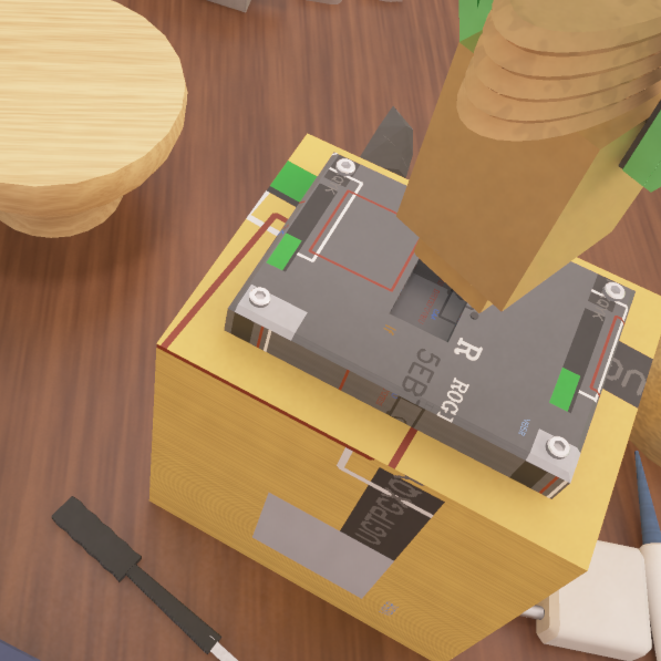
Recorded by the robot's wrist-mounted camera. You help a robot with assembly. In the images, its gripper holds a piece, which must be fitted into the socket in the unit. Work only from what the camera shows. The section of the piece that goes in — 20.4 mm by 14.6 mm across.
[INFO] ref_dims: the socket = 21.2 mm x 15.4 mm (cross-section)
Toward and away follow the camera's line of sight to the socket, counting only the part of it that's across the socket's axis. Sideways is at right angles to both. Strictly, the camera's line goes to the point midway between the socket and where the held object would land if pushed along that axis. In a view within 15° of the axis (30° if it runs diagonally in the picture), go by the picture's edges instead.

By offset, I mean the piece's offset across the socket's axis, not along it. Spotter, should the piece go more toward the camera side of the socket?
No
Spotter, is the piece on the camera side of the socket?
Yes
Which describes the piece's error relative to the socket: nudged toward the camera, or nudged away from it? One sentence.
It's nudged toward the camera.
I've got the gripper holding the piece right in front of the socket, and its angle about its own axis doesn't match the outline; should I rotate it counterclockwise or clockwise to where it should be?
Rotate it 23° counterclockwise.
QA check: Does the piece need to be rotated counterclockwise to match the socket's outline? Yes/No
Yes
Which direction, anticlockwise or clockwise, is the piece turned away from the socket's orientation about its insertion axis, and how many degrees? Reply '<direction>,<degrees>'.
clockwise,23
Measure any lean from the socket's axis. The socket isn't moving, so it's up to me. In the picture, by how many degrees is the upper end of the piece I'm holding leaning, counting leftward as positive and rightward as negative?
2°
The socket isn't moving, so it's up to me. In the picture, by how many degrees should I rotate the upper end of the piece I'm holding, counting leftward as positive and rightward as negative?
-2°
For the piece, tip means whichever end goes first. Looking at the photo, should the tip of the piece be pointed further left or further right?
It should be pointed further left.
